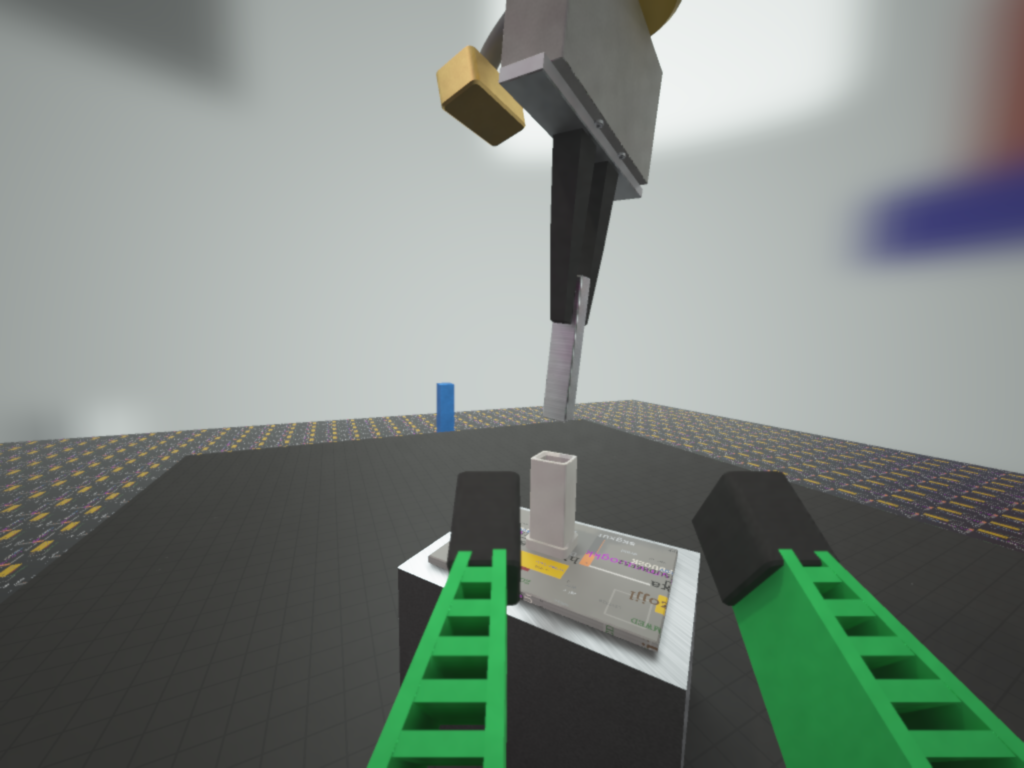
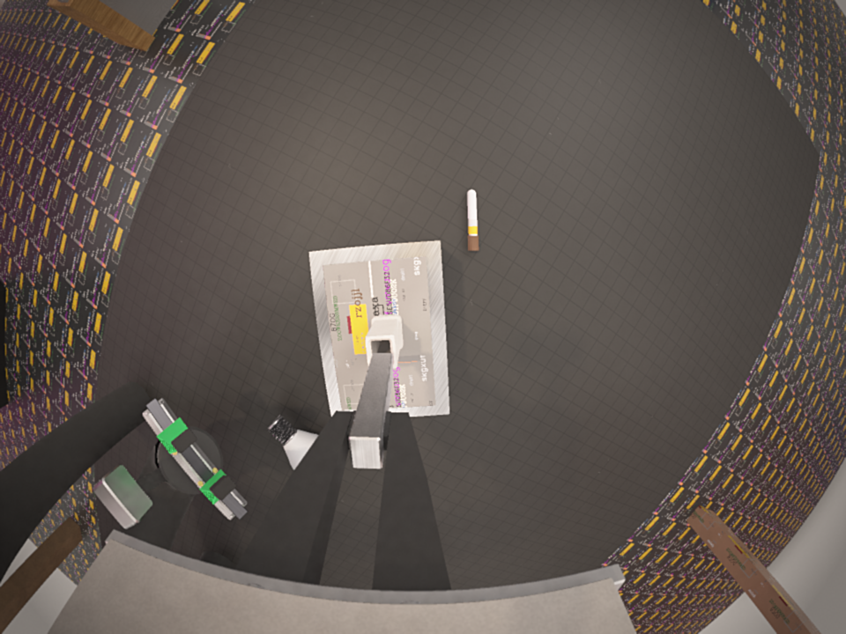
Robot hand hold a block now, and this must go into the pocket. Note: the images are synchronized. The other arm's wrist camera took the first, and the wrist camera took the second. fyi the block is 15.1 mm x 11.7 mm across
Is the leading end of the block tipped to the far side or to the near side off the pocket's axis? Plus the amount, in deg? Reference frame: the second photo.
Near side, 5 degrees
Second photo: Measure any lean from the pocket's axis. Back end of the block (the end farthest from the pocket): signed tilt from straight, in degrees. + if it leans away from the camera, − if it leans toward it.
5°
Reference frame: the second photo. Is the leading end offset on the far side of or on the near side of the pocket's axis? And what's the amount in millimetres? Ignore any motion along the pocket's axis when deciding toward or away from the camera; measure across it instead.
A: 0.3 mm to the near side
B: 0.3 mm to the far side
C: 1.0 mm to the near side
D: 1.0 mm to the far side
C
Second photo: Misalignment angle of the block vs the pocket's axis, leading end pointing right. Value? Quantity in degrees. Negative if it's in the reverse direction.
-2
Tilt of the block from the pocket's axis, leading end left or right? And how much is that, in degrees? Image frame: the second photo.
Left, 2 degrees
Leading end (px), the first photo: [557, 418]
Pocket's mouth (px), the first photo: [554, 457]
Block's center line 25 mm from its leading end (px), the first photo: [562, 375]
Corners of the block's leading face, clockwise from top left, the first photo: [543, 417], [551, 414], [572, 419], [564, 422]
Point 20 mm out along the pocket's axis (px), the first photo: [555, 423]
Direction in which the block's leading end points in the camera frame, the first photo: [-0.09, 0.98, 0.15]
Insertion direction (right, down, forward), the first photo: [-0.02, 0.99, 0.11]
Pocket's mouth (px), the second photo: [381, 352]
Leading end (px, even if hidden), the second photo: [382, 364]
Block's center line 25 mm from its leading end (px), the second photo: [378, 385]
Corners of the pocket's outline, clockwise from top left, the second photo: [369, 341], [389, 340], [391, 364], [372, 365]
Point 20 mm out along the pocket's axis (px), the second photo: [377, 363]
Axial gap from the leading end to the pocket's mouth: 22.2 mm
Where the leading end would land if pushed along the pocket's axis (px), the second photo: [386, 352]
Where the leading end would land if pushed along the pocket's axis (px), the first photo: [556, 455]
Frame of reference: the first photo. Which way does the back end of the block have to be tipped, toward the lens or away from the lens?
Away from the lens
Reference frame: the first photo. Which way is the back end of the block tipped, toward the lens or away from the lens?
Toward the lens
